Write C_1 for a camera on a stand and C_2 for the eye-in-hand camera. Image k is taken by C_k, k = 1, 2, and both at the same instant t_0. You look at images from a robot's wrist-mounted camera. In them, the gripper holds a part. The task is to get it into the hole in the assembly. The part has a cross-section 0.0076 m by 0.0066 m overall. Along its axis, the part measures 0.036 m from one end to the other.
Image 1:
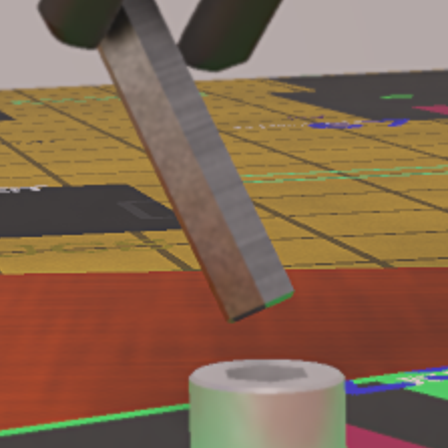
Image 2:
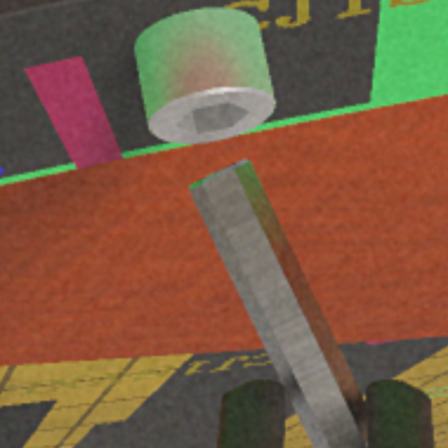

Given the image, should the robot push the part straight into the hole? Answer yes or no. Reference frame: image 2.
No. Swing the part's tail end 14° left and 22° closer to the camera, pivoting on its leading end. Turn it 5° clockwise, as seen from its tail end. Move the part 1 mm right and 1 mm closer to the camera. Then slide it straight in.
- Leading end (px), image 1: (261, 310)
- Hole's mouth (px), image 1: (266, 373)
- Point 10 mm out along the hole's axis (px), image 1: (263, 268)
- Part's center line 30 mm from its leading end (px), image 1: (127, 27)
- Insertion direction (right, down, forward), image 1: [0.04, 0.99, 0.10]
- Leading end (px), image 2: (217, 171)
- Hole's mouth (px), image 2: (212, 118)
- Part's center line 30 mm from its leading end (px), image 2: (332, 409)
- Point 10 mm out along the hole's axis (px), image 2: (229, 201)
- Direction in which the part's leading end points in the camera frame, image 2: [-0.42, -0.89, -0.15]
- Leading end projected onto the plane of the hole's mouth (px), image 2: (208, 124)
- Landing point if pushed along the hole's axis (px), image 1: (263, 370)
